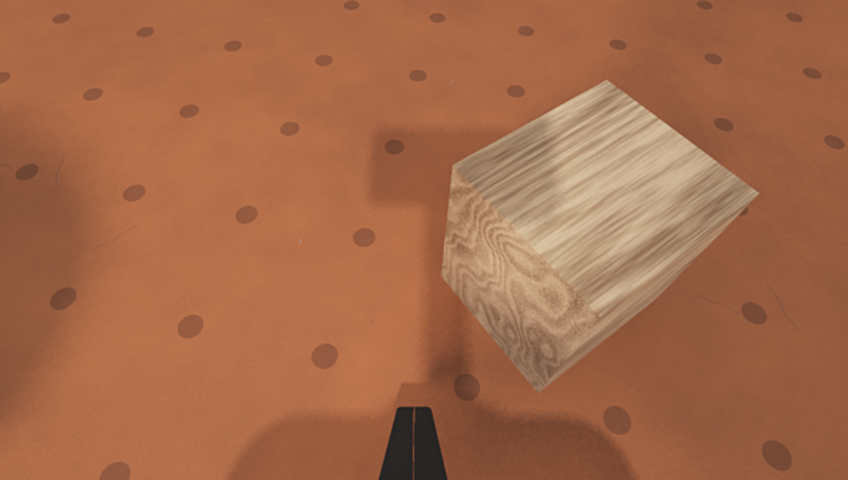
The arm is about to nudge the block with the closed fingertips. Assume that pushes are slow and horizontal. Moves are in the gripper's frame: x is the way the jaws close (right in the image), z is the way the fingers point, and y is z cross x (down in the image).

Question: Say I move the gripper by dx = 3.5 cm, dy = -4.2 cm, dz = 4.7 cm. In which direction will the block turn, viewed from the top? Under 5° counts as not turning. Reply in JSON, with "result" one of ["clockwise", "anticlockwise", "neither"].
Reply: {"result": "clockwise"}

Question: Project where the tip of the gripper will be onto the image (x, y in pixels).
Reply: (509, 238)
